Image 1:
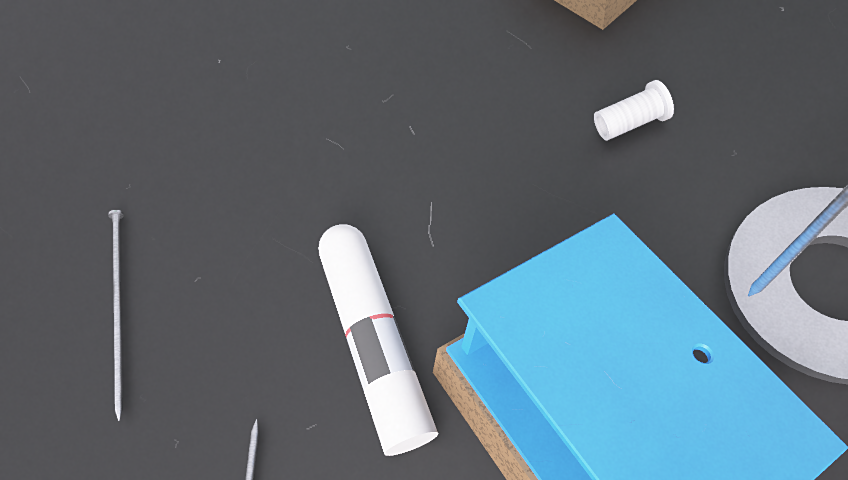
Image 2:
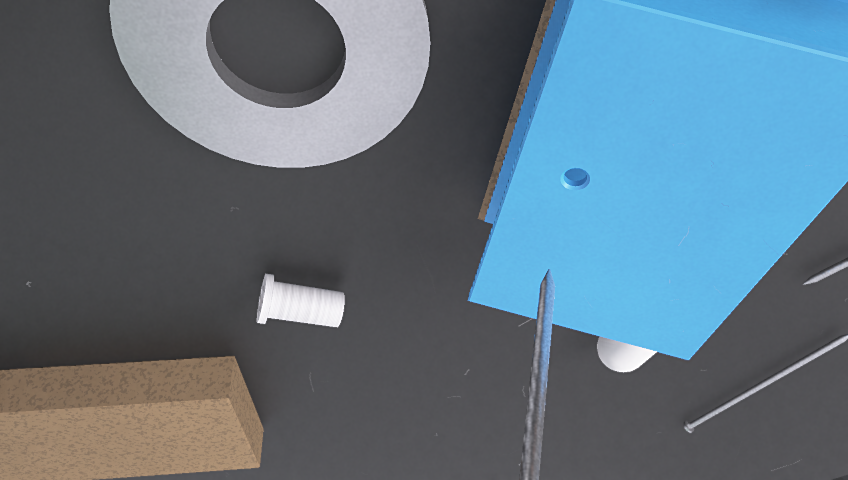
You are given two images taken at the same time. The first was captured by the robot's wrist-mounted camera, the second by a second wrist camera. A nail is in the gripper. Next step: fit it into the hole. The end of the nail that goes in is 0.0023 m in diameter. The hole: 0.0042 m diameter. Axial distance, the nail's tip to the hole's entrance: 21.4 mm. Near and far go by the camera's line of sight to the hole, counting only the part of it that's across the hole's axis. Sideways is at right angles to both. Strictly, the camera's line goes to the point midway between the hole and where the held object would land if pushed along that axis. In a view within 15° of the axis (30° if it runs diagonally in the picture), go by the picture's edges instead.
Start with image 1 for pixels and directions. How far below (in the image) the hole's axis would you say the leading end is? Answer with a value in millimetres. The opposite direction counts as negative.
-1.8

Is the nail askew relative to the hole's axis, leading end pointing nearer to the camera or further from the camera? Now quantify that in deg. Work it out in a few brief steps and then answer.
Leading end at (748, 295)
20 mm back along its center line: (803, 240)
If it were straight, that would be at (803, 240)
The difference has a component of 0.0 px nearer to the camera
At about 3.87 px/mm, that's 0.0 / 3.87 = 0.0 mm
Its rear end leans asin(0.0 / 20) = 0° that way
Final answer: 0 degrees
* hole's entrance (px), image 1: (702, 353)
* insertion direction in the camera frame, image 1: [-0.07, 0.58, 0.81]
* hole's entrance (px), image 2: (575, 179)
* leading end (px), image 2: (549, 269)
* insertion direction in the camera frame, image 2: [0.21, -0.70, 0.69]
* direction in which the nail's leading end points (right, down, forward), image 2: [0.21, -0.70, 0.69]
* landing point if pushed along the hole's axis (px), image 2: (557, 184)
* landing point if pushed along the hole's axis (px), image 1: (703, 341)

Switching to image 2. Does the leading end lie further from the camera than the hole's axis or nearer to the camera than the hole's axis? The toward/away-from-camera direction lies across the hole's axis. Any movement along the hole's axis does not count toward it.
further
